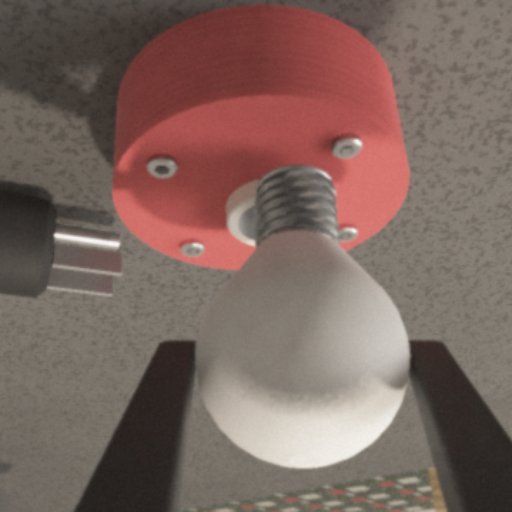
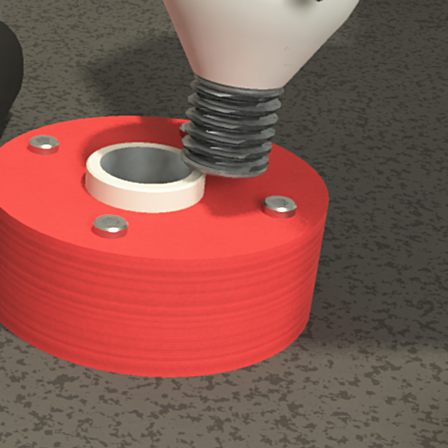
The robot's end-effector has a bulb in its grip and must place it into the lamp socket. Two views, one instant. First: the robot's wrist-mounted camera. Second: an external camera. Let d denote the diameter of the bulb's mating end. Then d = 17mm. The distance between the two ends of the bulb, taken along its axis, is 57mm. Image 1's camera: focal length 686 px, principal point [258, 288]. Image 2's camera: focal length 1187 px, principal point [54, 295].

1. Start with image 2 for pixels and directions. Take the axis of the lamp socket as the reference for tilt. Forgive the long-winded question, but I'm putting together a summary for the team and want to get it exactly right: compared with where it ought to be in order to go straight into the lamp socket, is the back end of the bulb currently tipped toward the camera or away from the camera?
Away
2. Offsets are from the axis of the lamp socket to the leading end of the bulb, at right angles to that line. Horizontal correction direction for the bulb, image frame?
left
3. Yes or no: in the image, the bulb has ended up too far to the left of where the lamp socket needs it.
No
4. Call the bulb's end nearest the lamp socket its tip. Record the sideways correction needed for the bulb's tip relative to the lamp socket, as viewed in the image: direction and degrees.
Right, 3°
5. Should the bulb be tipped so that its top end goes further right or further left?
left
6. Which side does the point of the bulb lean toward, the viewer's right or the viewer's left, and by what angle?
The viewer's left, 3°
